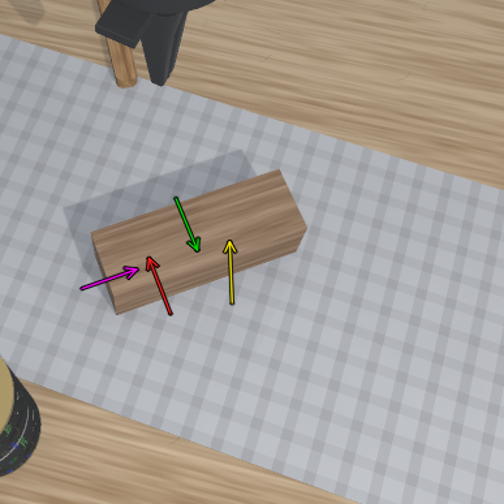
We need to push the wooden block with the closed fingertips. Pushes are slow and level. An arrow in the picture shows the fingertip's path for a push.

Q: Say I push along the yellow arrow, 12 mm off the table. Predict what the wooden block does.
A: It slides, and turns counterclockwise by about 25° (seen from above).
